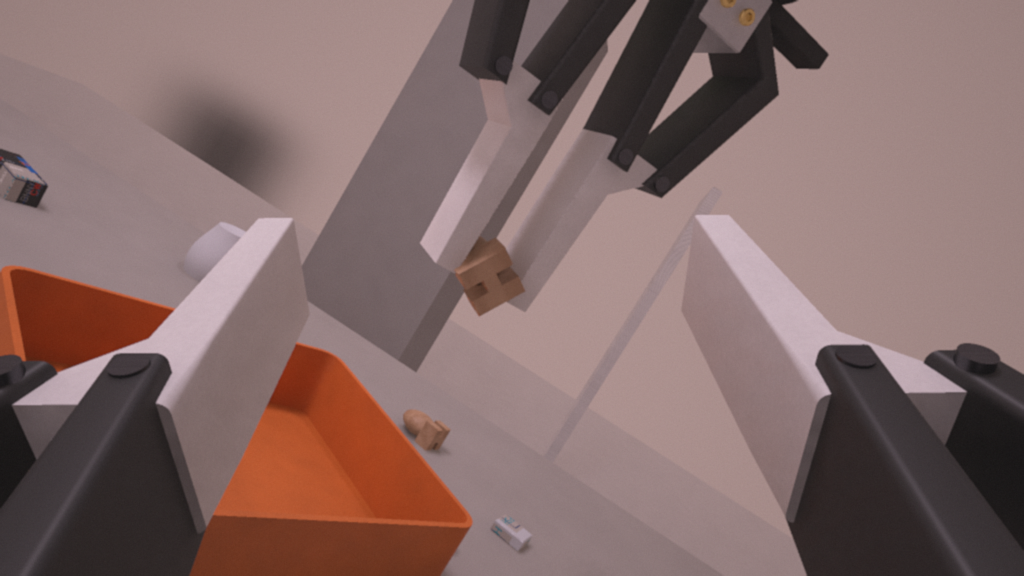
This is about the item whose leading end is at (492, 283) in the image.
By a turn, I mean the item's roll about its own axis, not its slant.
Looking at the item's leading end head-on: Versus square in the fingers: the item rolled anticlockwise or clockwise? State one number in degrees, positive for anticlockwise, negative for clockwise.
-31.5

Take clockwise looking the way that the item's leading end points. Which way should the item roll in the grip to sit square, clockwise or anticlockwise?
Clockwise
